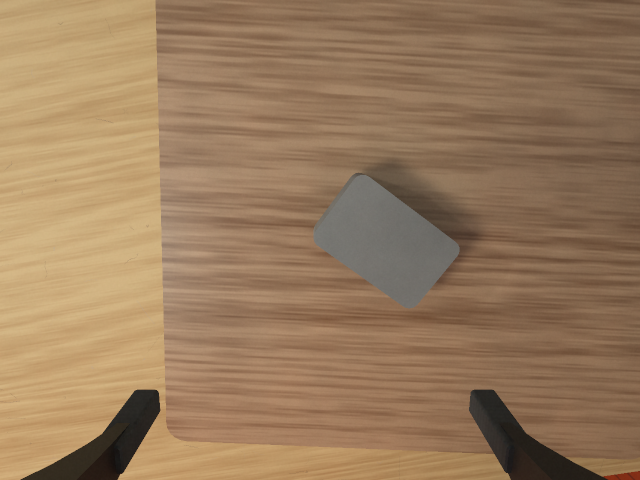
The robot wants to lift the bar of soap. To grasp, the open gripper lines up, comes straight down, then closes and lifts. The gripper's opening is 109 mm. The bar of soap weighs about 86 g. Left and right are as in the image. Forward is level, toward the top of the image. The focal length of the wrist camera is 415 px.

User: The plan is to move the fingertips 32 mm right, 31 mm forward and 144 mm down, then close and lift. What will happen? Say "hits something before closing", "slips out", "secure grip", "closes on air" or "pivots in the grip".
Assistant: hits something before closing

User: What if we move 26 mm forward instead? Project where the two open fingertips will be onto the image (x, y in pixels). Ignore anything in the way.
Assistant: (154, 333) and (474, 333)

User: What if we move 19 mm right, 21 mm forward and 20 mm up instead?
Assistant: (194, 375) and (563, 375)

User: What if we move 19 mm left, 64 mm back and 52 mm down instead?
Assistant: (170, 454) and (385, 454)
